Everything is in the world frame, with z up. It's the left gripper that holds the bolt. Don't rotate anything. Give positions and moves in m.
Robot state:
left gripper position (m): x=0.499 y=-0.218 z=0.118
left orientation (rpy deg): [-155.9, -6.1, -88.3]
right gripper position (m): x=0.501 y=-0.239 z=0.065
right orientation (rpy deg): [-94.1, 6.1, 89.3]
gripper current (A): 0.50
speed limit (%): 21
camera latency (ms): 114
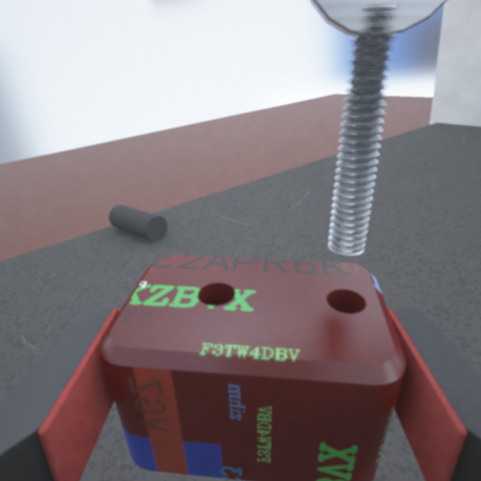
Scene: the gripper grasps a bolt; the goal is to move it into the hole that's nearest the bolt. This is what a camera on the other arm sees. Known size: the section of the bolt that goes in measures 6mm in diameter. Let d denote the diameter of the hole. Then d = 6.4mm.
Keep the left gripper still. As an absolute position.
x=0.499 y=-0.218 z=0.118
